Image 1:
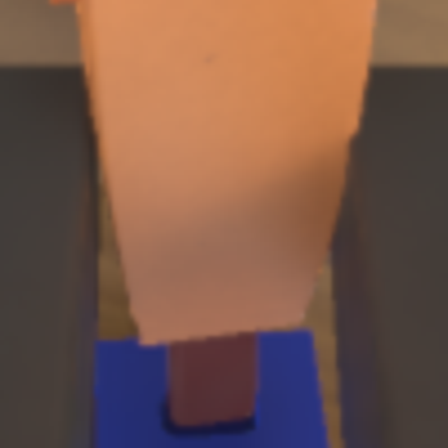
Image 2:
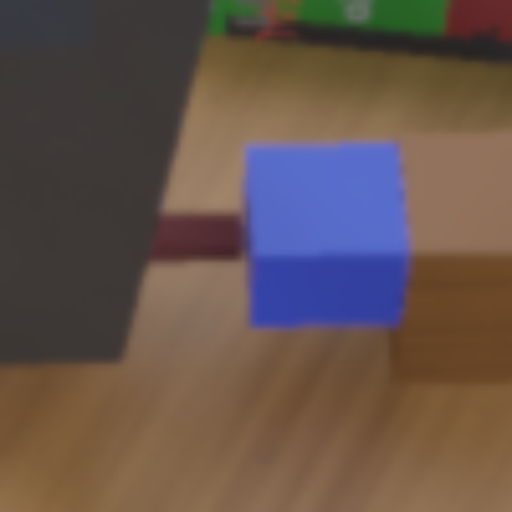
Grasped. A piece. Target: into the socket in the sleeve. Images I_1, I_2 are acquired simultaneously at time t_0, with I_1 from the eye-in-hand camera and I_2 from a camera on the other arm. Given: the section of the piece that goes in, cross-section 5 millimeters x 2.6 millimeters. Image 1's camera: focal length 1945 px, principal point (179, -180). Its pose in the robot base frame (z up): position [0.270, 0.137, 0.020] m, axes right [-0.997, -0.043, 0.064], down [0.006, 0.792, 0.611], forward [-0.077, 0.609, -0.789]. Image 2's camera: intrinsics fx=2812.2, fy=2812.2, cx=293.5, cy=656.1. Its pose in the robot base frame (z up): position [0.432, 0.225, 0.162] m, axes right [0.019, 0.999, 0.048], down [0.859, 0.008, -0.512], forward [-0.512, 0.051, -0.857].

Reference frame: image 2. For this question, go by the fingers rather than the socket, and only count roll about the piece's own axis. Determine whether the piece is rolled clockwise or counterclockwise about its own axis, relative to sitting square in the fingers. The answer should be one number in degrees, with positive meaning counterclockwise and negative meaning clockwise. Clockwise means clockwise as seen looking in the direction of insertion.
9
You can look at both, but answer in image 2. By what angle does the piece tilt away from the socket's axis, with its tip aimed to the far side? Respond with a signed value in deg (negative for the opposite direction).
0
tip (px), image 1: (211, 404)
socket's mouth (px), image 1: (209, 411)
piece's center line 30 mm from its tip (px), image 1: (216, 32)
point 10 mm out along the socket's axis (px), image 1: (211, 301)
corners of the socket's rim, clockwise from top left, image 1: (162, 392), (252, 387), (257, 429), (165, 434)
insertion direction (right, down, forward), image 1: [0.00, 0.79, 0.61]
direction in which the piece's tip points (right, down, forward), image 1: [0.00, 0.79, 0.61]
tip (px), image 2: (241, 236)
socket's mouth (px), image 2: (247, 237)
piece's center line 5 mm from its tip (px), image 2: (189, 237)
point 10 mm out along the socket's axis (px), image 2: (143, 238)
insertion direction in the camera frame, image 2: [1.00, -0.03, 0.07]
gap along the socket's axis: 0.6 mm
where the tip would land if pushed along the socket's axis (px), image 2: (247, 236)
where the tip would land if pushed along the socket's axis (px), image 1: (211, 410)
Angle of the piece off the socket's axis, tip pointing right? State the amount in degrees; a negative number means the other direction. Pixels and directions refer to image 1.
0
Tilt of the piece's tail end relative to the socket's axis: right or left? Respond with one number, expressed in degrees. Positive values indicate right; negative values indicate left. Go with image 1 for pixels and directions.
0
